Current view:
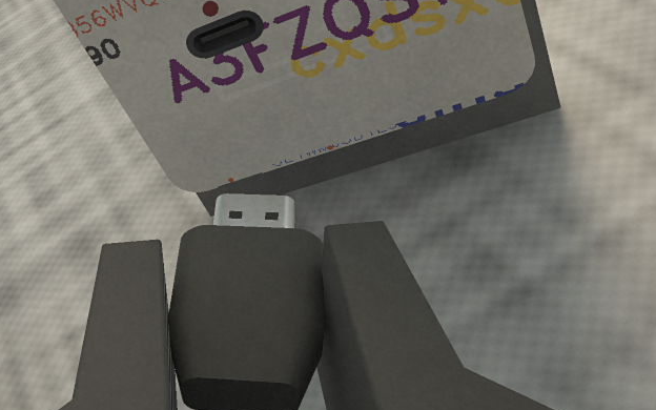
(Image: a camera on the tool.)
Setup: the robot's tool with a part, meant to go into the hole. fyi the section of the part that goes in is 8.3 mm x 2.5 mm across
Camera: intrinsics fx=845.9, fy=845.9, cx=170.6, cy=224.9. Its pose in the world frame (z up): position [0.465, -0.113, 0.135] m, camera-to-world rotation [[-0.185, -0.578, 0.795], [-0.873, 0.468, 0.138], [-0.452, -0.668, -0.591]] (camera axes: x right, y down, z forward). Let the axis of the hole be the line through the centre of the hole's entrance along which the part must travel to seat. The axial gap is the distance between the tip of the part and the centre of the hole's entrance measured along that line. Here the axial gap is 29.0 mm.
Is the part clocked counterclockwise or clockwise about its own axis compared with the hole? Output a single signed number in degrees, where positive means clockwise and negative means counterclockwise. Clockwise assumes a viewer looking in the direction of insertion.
+23

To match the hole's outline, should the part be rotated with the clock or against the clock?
against

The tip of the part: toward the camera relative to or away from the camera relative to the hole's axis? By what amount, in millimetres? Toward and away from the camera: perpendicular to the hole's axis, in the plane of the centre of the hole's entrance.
away, 2 mm

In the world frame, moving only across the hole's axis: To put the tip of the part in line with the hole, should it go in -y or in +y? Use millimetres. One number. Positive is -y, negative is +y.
-3
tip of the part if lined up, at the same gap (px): (214, 182)

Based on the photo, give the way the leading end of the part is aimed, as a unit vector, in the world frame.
[0.94, -0.35, 0.02]
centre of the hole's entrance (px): (224, 34)

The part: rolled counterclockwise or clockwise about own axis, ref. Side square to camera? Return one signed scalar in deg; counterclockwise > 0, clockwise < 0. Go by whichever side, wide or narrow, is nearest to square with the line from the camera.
+3

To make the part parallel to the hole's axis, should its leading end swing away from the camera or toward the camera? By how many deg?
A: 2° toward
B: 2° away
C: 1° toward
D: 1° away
B
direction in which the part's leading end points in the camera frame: [0.12, -0.72, 0.69]
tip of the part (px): (255, 201)
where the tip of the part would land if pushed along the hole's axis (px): (257, 52)
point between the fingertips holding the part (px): (244, 307)

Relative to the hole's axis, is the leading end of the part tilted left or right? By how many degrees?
right, 3°
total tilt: 3°
